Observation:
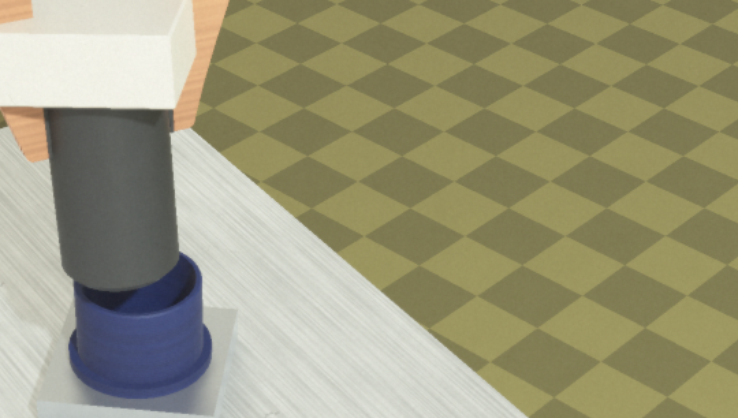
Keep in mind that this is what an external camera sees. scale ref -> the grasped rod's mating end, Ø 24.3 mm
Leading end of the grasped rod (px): (121, 265)
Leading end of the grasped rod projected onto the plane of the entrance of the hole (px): (123, 307)
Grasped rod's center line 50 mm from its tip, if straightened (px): (111, 49)
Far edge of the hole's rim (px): (136, 245)
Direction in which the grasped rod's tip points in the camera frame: [0.04, 0.84, 0.54]
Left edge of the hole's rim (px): (78, 280)
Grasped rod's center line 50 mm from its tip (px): (99, 39)
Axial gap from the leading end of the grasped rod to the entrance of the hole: 10.6 mm
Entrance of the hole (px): (137, 278)
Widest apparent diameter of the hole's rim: 117 px
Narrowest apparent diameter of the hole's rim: 68 px
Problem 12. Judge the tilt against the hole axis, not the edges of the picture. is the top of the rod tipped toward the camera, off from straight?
no
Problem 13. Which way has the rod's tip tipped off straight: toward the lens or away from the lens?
Toward the lens, by 5.3°.
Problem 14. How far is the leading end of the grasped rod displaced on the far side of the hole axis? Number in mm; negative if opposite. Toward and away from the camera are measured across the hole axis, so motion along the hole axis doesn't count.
-10.1
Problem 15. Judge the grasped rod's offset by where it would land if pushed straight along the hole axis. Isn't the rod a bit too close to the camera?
Yes
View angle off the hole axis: 54.2°
